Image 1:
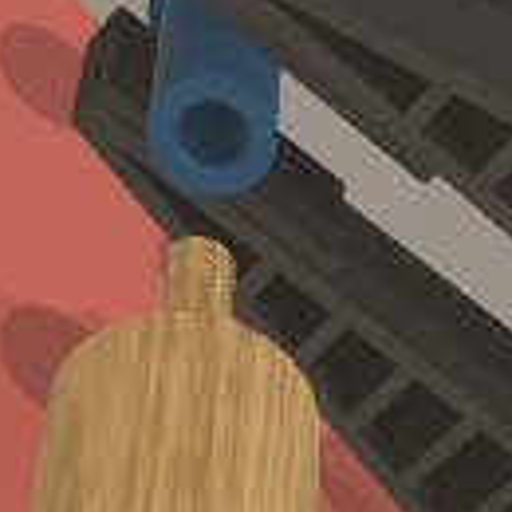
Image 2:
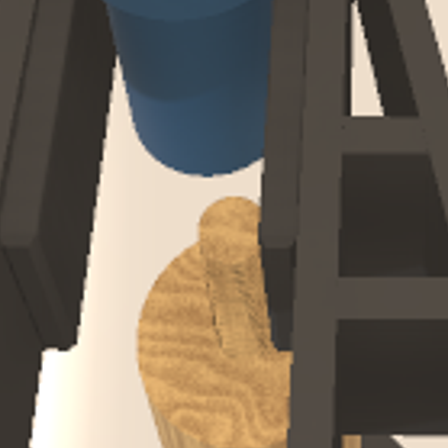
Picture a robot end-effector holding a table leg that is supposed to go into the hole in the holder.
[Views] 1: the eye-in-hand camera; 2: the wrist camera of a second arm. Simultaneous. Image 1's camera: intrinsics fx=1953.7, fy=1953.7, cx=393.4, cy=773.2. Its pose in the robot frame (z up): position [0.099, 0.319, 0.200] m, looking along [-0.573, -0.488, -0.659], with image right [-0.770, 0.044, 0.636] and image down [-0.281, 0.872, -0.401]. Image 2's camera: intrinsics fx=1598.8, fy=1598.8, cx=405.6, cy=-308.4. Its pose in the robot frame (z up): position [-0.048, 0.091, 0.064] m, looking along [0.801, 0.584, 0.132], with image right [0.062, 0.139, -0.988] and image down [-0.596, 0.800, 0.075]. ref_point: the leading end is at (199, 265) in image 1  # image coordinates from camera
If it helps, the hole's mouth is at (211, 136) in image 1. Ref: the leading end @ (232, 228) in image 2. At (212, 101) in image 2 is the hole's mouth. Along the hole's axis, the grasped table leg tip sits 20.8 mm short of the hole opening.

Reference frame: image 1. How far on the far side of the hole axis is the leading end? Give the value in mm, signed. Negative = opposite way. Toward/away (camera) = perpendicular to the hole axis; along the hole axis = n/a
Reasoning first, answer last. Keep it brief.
Image 1: leading end at (199, 265), hole at (211, 136)
Image 2: leading end at (232, 228), hole at (212, 101)
Let g be the gap along the axis, d the offset away from image 1's camera, and s the offset to the right in image 1
s ≈ 0.0 mm
In image 1 it looks 10.3 mm out along the axis: 0.5 g + 0.87 d = 10.3
In image 2 it looks 0.0 mm across the axis (right is positive): 0.7 d - 0.71 s = 0.0
Solving: g = 20.6 mm, d = 0.0 mm
So: 0.0
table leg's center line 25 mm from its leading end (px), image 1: (181, 453)
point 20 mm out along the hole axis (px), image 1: (200, 260)
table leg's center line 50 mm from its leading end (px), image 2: (264, 439)
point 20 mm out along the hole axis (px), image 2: (231, 223)
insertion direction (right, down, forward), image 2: [0.01, -0.69, -0.73]
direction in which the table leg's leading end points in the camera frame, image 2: [0.01, -0.69, -0.73]
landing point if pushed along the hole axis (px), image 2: (212, 101)
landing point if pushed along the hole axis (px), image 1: (211, 136)
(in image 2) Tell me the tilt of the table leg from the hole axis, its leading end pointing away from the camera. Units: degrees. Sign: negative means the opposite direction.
0
